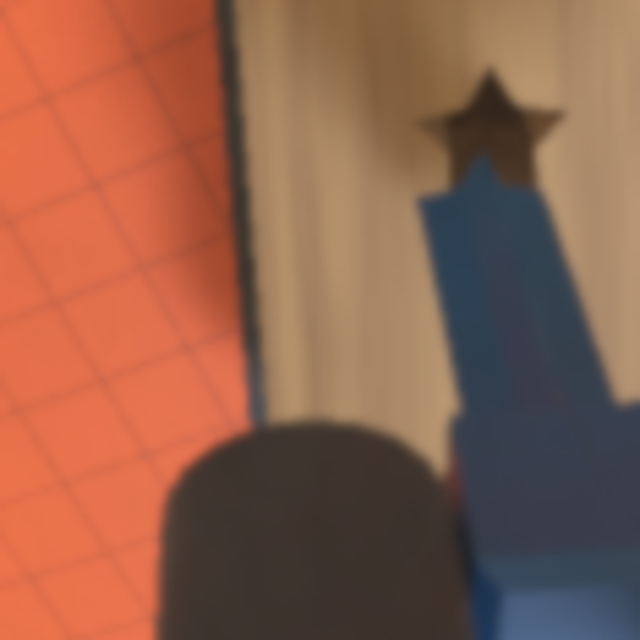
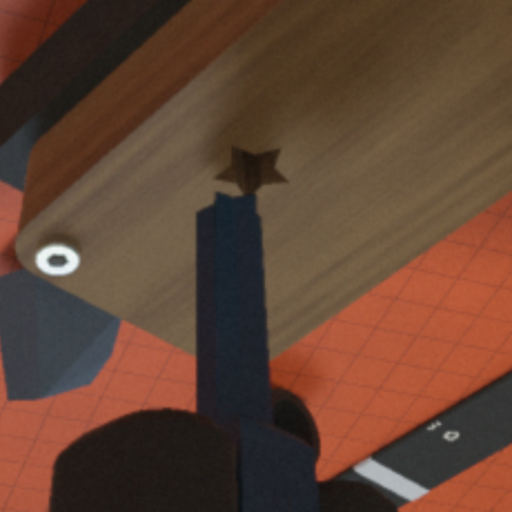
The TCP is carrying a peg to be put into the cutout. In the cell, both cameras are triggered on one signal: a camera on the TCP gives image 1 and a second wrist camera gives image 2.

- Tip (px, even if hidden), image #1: (478,207)
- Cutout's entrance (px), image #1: (492,140)
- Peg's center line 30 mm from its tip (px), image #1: (573,566)
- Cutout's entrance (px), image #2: (252,171)
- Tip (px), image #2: (230,204)
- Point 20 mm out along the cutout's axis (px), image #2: (267,330)
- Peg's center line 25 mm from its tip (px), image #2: (238,449)
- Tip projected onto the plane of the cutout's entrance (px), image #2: (229,179)
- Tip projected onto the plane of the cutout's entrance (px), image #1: (474,183)

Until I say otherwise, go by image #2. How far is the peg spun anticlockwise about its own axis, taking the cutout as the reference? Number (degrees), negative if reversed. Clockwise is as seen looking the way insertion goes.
-3

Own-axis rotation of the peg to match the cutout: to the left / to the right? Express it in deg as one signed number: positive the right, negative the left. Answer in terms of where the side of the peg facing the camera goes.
-3

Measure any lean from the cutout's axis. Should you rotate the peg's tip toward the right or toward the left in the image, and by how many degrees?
Toward the left, 2°

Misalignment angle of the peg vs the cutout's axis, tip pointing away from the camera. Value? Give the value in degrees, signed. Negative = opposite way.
-9

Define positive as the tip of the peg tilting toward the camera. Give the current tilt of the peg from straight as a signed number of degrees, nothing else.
9

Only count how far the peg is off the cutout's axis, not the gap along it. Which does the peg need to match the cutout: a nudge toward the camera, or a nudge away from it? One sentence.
It needs a nudge toward the camera.

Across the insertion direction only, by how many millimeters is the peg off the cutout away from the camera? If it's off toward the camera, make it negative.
+1.1 mm

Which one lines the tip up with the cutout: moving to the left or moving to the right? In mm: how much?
Right, 2.7 mm

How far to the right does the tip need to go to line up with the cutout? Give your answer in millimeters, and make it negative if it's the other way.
+2.7
